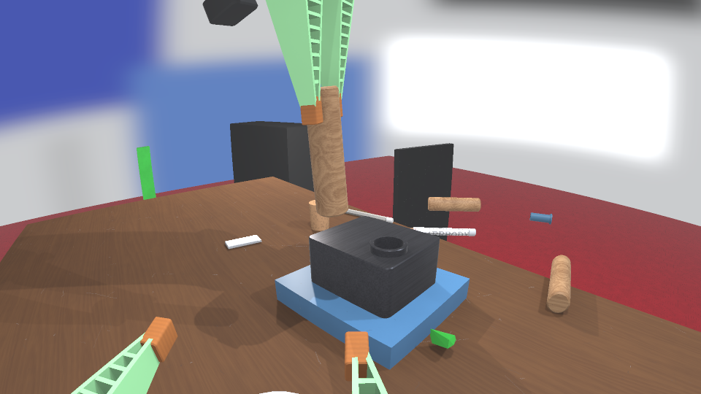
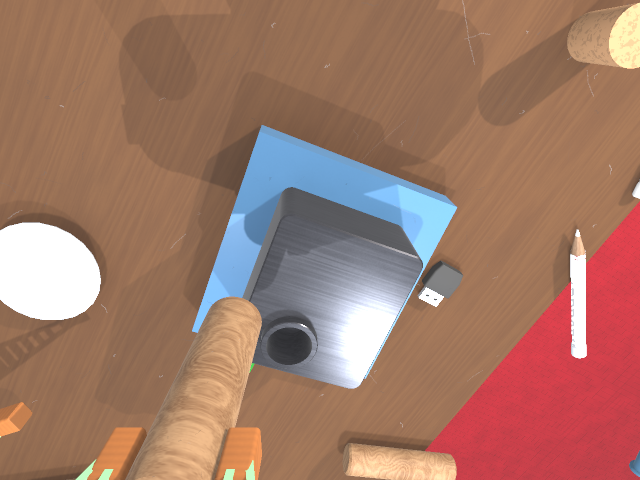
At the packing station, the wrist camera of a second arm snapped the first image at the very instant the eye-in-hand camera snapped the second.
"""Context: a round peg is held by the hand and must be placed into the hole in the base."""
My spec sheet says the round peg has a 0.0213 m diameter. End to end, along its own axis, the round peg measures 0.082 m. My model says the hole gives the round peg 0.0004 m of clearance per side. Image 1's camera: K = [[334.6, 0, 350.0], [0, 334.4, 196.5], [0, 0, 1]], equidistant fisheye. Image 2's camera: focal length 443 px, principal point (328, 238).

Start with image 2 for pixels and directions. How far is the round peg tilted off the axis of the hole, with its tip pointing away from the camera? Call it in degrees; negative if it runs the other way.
+2
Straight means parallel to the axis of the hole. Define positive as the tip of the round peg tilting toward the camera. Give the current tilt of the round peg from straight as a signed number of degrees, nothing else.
-2
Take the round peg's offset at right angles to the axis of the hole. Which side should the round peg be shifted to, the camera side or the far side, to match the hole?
The far side, 31.1 mm.
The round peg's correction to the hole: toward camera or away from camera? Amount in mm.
Away from camera, 31.1 mm.
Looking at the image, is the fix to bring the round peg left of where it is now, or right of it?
The fix is to bring it right.
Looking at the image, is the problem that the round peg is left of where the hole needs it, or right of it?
It's left of it.
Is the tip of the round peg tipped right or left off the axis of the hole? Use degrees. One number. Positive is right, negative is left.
+5
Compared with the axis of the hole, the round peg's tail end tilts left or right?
left
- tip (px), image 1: (332, 212)
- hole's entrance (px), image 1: (388, 242)
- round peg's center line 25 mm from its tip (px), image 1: (329, 176)
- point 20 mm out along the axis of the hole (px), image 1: (389, 216)
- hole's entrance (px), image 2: (289, 346)
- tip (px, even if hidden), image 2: (235, 318)
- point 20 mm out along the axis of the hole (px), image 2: (288, 375)
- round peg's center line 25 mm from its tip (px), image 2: (220, 357)
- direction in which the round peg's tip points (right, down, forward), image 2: [0.00, -0.36, 0.93]
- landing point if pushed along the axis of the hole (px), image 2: (241, 286)
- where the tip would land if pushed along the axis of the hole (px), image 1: (333, 246)
